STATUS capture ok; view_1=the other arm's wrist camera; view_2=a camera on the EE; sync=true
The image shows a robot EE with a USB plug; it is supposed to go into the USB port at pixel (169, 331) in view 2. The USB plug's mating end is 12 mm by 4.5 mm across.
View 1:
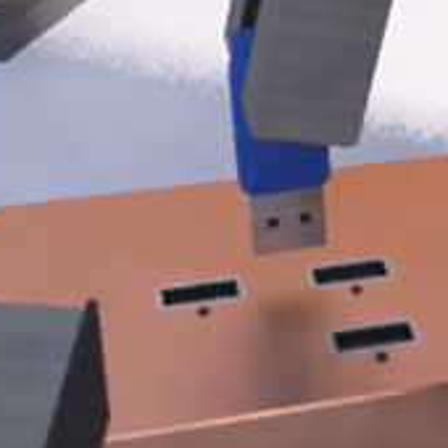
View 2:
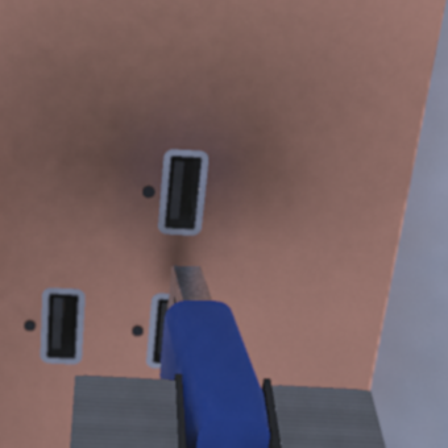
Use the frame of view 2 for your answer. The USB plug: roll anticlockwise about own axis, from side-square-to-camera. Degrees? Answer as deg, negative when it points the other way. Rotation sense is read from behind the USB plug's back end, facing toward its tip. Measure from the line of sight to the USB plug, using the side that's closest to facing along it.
-18.9
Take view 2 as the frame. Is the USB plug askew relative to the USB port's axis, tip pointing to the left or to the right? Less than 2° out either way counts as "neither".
left
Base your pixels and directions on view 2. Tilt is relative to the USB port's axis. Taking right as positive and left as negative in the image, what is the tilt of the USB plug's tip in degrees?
-4.9°
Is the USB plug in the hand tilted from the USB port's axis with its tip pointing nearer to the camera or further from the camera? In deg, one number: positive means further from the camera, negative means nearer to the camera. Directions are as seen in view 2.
1.7
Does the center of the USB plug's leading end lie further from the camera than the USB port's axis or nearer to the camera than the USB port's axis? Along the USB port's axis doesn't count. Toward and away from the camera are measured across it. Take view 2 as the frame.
nearer
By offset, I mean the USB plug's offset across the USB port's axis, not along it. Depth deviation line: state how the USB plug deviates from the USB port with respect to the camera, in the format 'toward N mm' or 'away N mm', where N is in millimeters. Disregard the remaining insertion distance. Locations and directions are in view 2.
toward 9.7 mm
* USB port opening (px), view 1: (350, 272)
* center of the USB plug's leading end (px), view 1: (289, 244)
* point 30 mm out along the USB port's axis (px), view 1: (350, 113)
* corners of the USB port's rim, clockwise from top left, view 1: (311, 269), (382, 259), (389, 275), (316, 286)
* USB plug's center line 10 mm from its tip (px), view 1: (285, 190)
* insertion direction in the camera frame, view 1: [-0.03, 0.92, 0.38]
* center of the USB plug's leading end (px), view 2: (182, 300)
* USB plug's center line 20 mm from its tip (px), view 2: (205, 378)
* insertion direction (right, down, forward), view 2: [-0.01, -0.37, 0.93]
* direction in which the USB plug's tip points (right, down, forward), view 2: [-0.09, -0.33, 0.94]
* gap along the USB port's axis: 6.4 mm
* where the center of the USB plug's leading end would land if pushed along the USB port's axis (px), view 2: (180, 278)
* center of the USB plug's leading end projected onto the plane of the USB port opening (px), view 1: (290, 277)
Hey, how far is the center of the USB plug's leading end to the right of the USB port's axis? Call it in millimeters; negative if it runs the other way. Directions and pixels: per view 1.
-10.0
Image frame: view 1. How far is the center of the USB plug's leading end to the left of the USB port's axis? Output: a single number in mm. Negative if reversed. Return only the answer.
10.0
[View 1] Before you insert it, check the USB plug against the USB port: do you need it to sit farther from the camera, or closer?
Farther
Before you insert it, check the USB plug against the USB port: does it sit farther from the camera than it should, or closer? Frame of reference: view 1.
Closer
